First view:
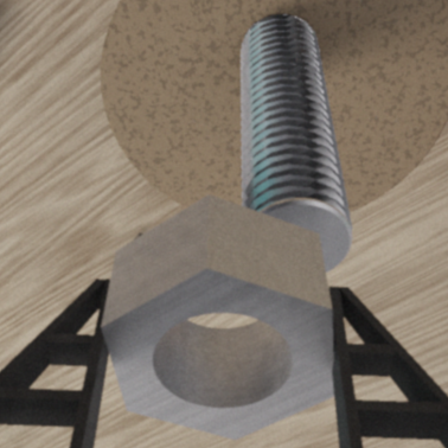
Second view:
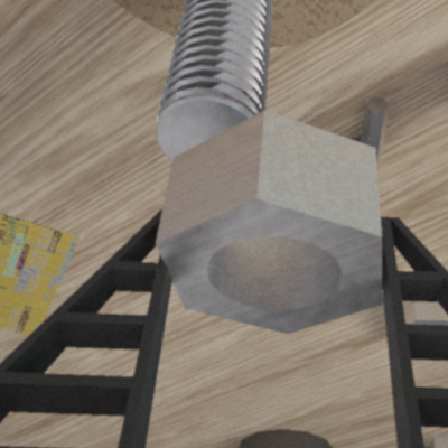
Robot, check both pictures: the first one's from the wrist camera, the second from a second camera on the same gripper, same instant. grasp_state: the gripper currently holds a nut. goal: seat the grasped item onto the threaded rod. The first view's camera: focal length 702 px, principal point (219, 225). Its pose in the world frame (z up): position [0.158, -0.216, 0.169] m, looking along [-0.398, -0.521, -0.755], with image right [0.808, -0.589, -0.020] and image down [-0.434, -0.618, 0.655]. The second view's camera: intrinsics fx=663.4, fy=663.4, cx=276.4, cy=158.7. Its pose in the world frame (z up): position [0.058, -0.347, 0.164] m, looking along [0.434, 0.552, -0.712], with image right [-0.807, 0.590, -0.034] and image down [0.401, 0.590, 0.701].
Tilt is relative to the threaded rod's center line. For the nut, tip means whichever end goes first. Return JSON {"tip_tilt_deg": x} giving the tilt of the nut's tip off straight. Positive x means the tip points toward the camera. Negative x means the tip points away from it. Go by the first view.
{"tip_tilt_deg": -3}
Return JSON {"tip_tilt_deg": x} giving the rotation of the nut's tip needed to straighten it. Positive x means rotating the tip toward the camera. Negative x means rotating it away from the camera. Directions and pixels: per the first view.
{"tip_tilt_deg": 3}
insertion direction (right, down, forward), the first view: [0.02, -0.66, 0.76]
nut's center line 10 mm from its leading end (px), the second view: (276, 237)
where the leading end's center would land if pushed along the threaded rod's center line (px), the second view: (281, 144)
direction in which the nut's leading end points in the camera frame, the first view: [0.01, -0.61, 0.79]
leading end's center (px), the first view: (223, 284)
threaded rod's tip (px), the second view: (208, 139)
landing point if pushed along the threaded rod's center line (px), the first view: (224, 240)
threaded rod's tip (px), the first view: (298, 244)
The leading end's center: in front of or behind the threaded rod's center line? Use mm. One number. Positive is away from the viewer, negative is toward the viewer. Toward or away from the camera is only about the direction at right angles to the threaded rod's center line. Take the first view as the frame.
-2
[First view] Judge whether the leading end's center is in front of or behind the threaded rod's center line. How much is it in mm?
2 mm in front
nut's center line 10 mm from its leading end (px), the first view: (222, 328)
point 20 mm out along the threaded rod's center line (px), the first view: (306, 330)
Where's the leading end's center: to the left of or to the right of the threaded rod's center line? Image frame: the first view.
left
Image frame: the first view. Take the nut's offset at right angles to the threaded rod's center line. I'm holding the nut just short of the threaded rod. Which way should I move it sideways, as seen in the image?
Right.
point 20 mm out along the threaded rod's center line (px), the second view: (194, 225)
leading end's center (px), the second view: (279, 188)
